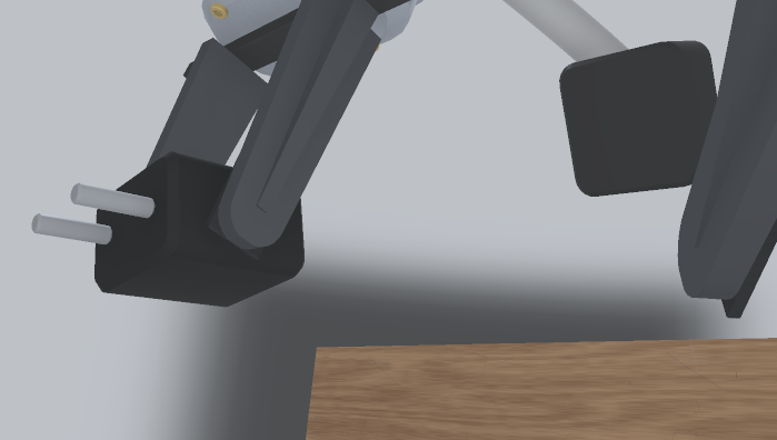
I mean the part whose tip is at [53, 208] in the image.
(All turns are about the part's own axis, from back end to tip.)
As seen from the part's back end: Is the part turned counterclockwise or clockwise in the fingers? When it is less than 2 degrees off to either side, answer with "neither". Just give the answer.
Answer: clockwise
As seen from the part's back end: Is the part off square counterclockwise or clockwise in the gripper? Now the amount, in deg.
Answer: clockwise, 11 degrees
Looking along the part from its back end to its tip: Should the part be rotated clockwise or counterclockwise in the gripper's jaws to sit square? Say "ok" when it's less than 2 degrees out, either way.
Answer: counterclockwise
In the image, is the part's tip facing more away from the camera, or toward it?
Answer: toward
